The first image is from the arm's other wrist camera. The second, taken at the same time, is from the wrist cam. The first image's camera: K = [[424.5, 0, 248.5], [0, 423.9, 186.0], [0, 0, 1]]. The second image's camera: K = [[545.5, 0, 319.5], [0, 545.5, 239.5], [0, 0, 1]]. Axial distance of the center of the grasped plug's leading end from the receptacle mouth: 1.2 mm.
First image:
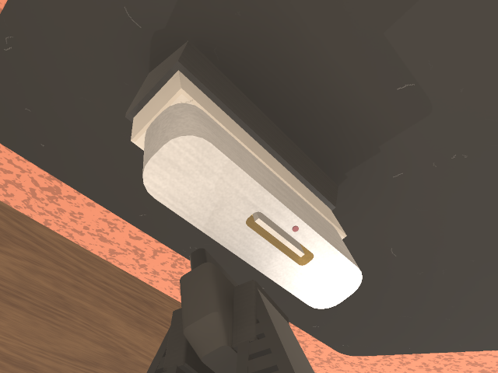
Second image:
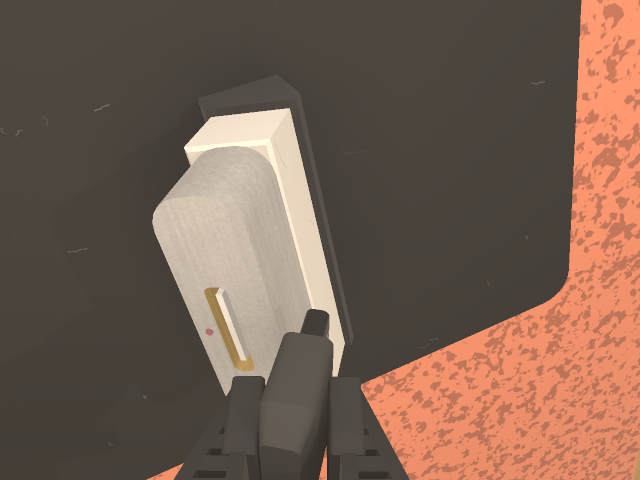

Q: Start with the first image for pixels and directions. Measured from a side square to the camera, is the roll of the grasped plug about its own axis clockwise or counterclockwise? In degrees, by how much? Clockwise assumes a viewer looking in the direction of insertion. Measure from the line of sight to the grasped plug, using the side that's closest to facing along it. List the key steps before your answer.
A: Across its leading end, its midline runs from (213, 281) to (227, 273)
Square to the camera, that would run from (211, 279) to (229, 275)
So it's rolled about 25° counterclockwise
Final answer: 25° counterclockwise

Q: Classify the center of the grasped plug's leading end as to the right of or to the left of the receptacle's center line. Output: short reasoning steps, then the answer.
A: Leading end at (220, 277), receptacle at (281, 240)
Gap along the axis ≈ 1.2 mm
Pushed straight in, it lands at (220, 274)
Its miss has a component of 68.4 px left
Scale that way ≈ 3.22 px/mm
Offset = 68.4 / 3.22 = 21.2 mm
Final answer: left

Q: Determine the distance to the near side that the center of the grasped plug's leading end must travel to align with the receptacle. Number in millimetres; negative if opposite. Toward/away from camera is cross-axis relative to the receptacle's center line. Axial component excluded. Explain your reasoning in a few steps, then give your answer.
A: The first image: leading end at (220, 277), receptacle at (281, 240)
The second image: leading end at (317, 351), receptacle at (230, 331)
Let g be the gap along the axis, d the offset away from the first image's camera, and s the offset to the right in the first image
s ≈ -21.3 mm
In the first image it looks 3.8 mm out along the axis: 0.66 g + 0.75 d + 0.09 s = 3.8
In the second image it looks -4.1 mm out along the axis: 0.76 g - 0.64 d + 0.03 s = -4.1
Solving: g = 1.1 mm, d = 6.7 mm
Final answer: 6.7

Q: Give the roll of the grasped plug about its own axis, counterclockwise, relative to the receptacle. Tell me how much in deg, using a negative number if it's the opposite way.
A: -12
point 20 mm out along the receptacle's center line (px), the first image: (299, 286)
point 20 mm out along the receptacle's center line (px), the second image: (200, 396)
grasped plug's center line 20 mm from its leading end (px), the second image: (298, 421)
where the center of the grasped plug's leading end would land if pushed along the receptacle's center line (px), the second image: (318, 347)
